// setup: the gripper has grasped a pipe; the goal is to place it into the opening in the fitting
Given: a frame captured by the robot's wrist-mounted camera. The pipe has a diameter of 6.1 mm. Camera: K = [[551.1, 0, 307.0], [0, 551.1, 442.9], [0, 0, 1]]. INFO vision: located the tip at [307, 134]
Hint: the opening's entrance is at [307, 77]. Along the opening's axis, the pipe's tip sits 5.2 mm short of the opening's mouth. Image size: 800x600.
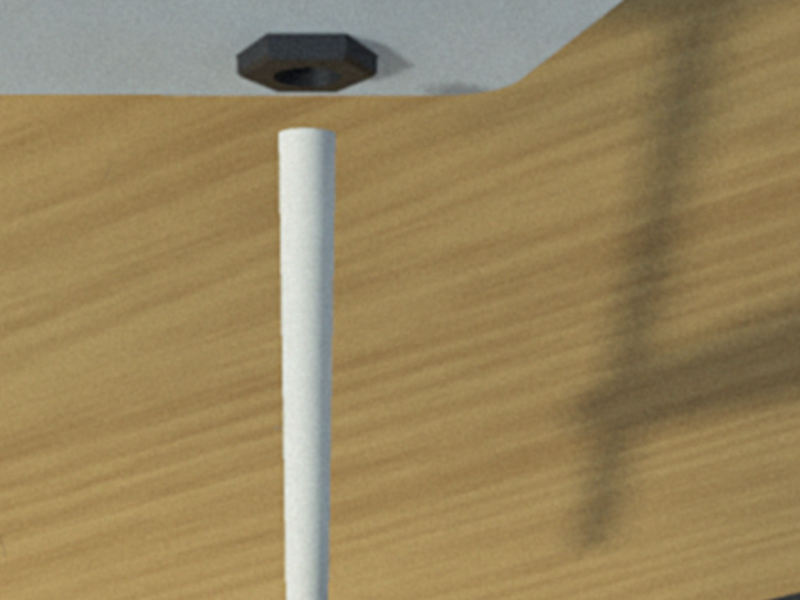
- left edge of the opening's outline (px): [273, 77]
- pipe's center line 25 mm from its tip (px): [307, 363]
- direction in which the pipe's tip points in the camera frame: [0.00, -0.94, -0.34]
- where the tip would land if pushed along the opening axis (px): [307, 77]

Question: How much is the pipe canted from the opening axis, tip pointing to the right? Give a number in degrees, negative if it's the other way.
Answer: 0
